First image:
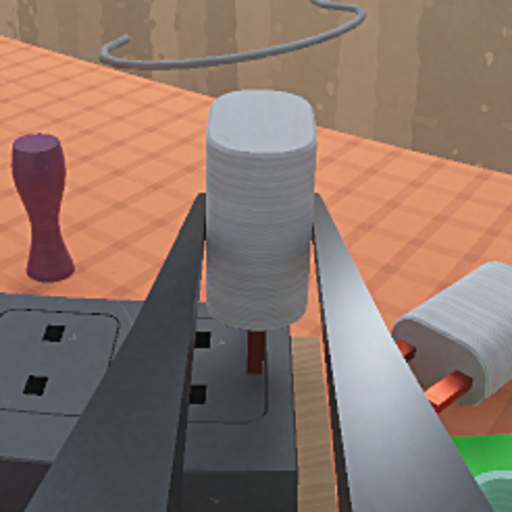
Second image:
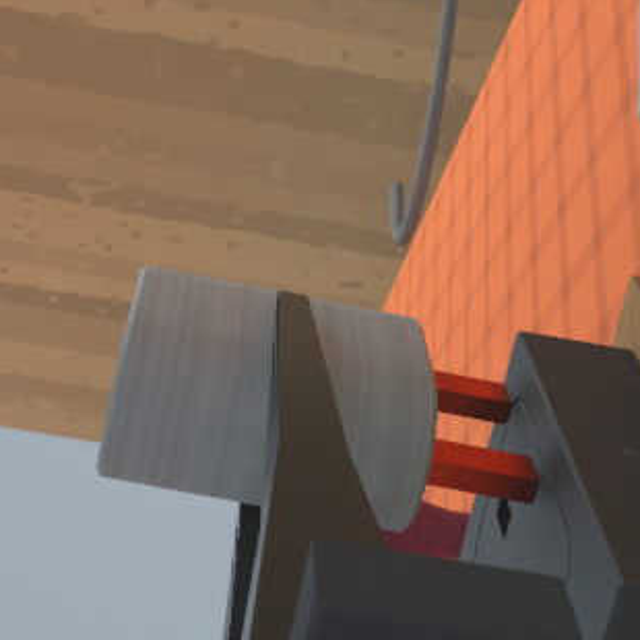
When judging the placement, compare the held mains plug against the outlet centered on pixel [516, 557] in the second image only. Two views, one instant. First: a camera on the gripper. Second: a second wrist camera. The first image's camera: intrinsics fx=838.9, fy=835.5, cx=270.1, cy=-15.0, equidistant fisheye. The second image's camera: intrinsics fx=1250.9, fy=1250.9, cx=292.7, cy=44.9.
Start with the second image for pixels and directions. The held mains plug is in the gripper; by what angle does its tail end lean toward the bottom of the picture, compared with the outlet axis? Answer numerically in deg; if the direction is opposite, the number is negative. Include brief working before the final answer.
Leading end at x=519, y=440
50 mm back along its center line: x=205, y=380
If it were straight, that would be at x=204, y=387
The difference has a component of 7.0 px toward the top of the picture
At about 6.74 px/mm, that's 7.0 / 6.74 = 1.0 mm
Its tail end leans asin(1.0 / 50) = 1° that way, so its leading end points toward the bottom of the picture
=> -1
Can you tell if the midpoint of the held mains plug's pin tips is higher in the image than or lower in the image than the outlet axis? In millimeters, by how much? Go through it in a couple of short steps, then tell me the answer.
Leading end at x=519, y=440, outlet at x=516, y=557
Gap along the axis ≈ 1.1 mm
Pushed straight in, it lands at x=526, y=441
Its miss has a component of 115.9 px toward the top of the picture
Scale that way ≈ 6.85 px/mm
Offset = 115.9 / 6.85 = 16.9 mm
=> 16.9 mm higher
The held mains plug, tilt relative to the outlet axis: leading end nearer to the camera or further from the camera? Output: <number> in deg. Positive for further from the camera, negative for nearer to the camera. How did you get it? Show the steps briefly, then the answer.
If it were straight, the held mains plug would be seen about 74° from end-on
It's seen about 73° from end-on
Its tail end leans 74 - 73 = 1° nearer to the camera, so its leading end points further from the camera
=> 1
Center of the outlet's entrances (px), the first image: x=198, y=365
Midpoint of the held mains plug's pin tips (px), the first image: x=255, y=341
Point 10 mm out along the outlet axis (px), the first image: x=196, y=335
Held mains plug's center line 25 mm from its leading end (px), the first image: x=257, y=261
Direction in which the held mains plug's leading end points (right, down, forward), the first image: [-0.03, 0.97, 0.23]
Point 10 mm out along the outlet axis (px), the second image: x=452, y=546
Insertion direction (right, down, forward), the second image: [0.98, 0.18, 0.06]
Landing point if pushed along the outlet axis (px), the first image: x=255, y=344
